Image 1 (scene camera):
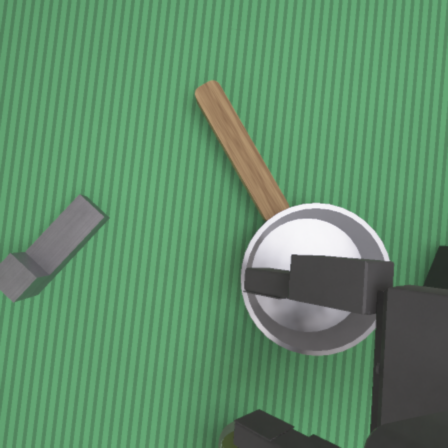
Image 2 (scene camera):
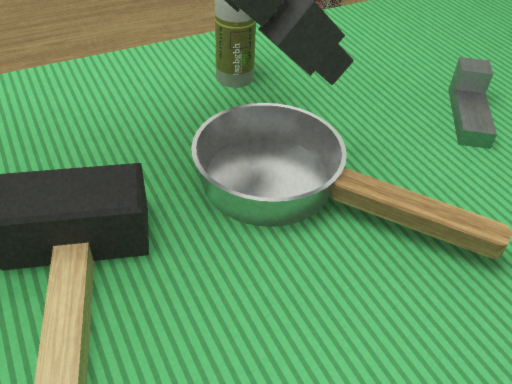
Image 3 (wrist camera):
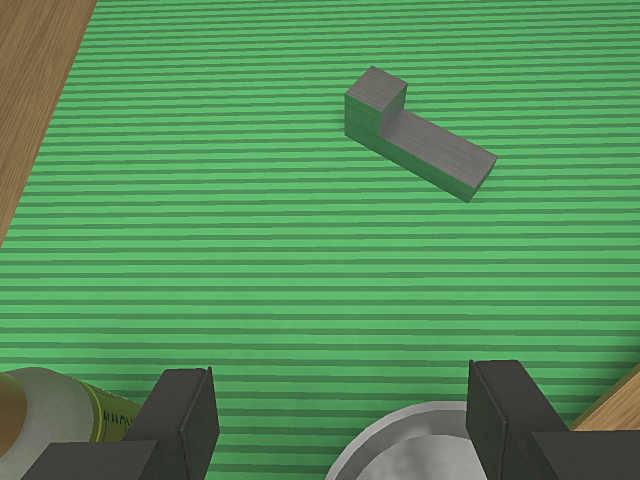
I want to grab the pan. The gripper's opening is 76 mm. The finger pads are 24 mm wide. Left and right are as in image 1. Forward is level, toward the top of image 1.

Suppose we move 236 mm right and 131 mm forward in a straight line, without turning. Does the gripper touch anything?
No
